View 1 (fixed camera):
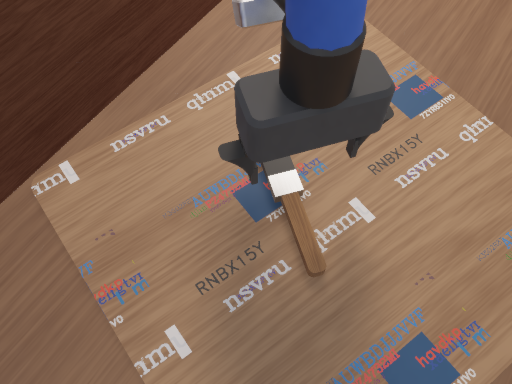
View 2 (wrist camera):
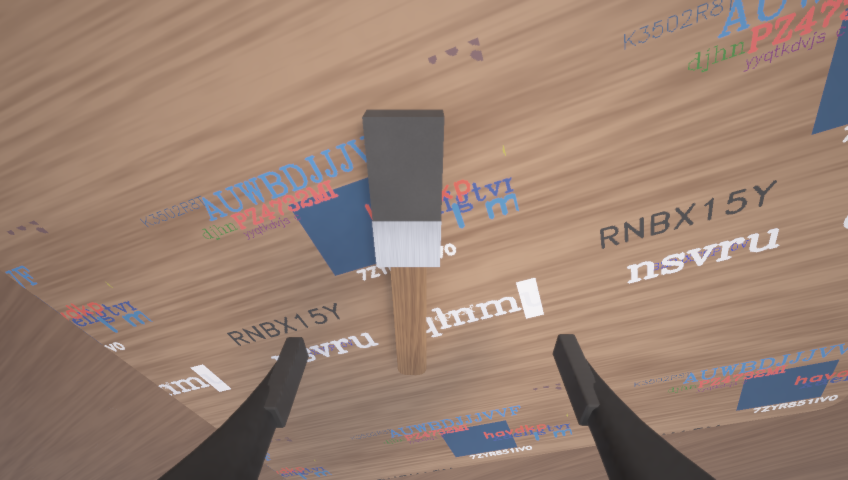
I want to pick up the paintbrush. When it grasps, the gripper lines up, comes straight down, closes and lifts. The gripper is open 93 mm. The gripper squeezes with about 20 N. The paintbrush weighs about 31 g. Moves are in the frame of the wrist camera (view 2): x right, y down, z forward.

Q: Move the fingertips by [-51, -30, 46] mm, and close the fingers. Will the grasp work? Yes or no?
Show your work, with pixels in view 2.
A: Open fingertips: [238, 260] and [419, 257]
Their height above the table: 6 mm
Way in: a finger hits the paintbrush at [431, 257].
Answer: No

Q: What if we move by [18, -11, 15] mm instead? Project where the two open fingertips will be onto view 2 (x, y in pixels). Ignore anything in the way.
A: [360, 309] and [582, 307]

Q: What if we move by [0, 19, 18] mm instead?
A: [321, 376] and [538, 374]
